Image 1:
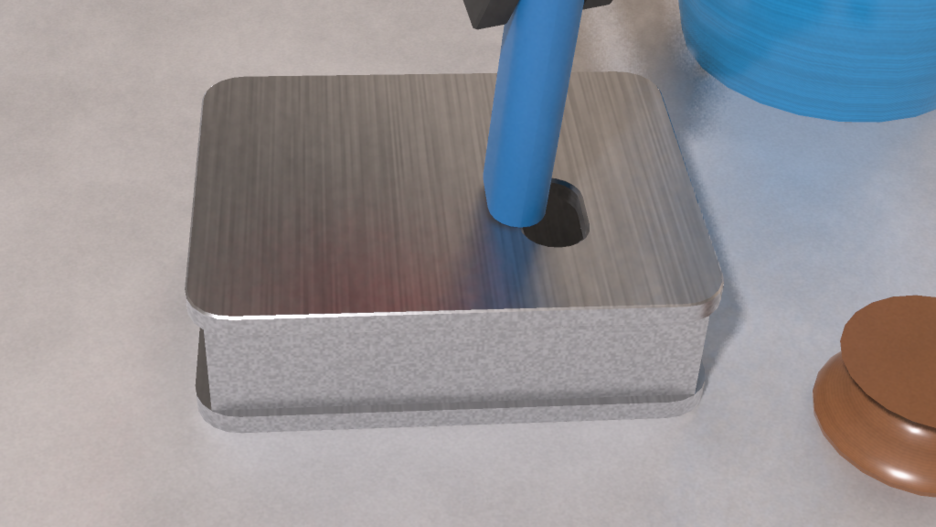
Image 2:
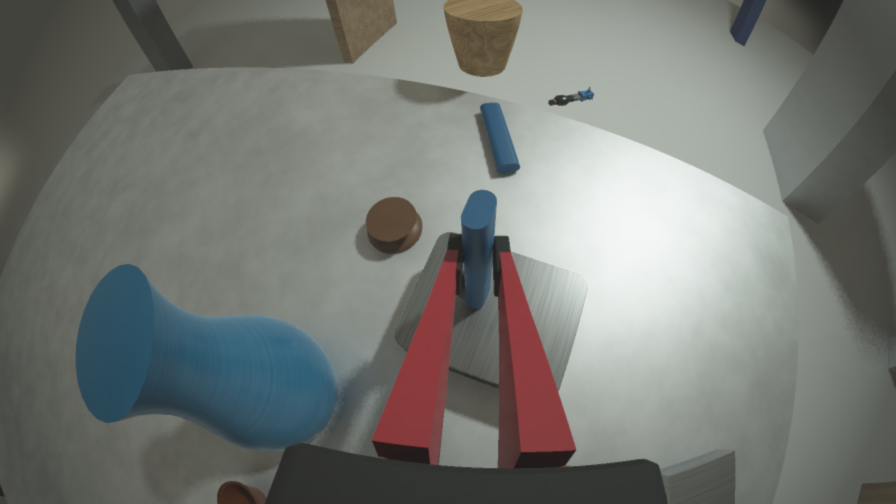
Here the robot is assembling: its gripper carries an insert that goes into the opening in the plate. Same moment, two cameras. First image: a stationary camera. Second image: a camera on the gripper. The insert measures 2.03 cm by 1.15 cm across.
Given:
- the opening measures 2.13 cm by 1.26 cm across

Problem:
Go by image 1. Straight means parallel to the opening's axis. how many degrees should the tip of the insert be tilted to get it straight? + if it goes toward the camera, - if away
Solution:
+4°
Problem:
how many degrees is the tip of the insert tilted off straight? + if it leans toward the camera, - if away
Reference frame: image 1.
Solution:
-4°
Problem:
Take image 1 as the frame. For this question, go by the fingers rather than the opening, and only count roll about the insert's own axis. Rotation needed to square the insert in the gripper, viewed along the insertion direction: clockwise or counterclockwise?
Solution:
Counterclockwise
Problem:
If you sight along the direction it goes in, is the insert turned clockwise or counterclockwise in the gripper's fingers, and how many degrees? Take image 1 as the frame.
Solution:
Clockwise, 17 degrees
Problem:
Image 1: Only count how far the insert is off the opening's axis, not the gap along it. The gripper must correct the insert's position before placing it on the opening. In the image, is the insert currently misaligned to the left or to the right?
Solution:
To the left
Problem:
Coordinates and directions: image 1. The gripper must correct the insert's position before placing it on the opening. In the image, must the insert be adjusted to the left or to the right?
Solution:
To the right
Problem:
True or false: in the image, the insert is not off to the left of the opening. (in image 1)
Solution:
False
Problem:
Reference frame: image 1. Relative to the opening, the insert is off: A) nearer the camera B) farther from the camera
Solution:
B
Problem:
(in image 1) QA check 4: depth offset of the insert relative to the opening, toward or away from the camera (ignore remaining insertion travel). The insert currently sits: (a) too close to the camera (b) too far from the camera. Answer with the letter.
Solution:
b
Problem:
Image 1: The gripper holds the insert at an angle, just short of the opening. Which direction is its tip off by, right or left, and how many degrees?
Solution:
Left, 4 degrees
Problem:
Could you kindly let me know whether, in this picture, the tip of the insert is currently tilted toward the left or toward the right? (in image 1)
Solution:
The tip is tilted toward the left.
